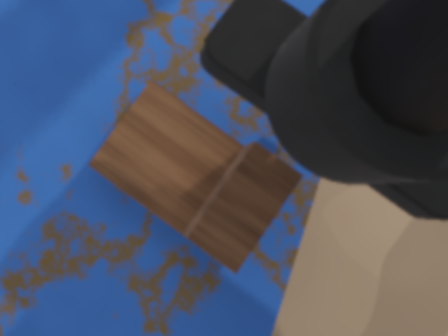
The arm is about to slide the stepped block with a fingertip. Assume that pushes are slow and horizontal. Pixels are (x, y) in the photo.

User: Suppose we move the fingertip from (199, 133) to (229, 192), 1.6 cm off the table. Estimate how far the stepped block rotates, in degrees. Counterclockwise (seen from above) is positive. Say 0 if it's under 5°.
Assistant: -9
